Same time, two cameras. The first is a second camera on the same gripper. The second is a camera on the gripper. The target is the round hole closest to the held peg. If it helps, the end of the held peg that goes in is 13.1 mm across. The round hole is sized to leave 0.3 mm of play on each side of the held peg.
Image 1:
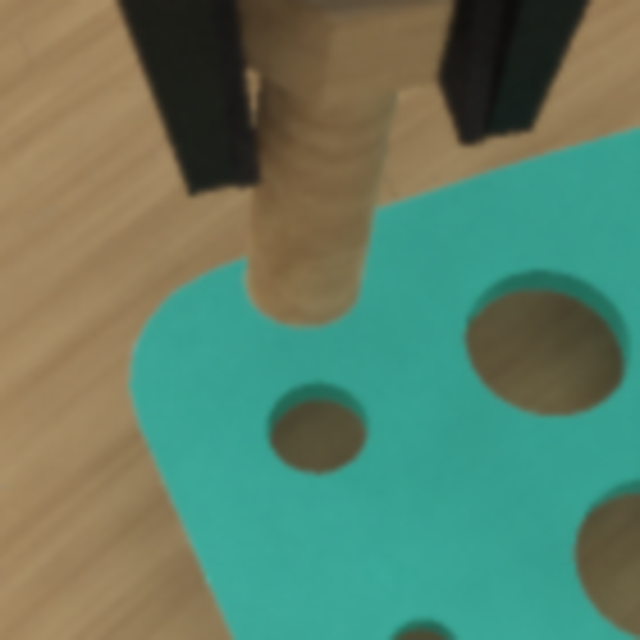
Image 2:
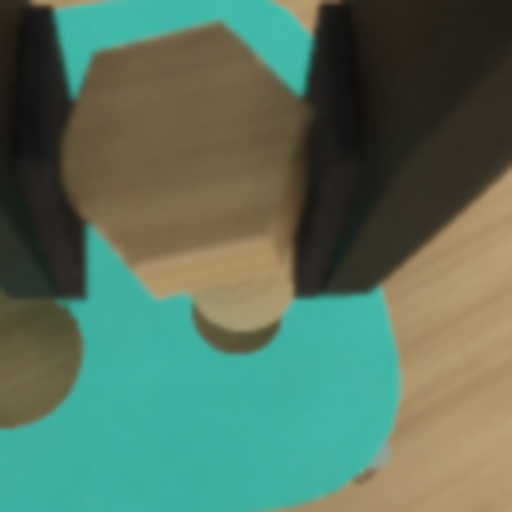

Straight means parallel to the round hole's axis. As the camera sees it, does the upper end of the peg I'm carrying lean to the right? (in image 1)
Yes
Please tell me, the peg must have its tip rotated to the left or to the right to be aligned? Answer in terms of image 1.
To the right.
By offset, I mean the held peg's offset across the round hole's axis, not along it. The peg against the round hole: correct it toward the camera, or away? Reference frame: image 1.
toward the camera
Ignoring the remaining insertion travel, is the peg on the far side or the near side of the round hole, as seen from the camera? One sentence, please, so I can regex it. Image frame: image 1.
It is on the far side.
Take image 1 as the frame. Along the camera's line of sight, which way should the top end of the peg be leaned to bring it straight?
Toward the camera
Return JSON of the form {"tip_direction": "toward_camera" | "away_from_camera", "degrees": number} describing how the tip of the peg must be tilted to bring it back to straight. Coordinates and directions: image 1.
{"tip_direction": "away_from_camera", "degrees": 8}
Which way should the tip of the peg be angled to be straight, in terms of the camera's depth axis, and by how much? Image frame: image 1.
Away from the camera, 8°
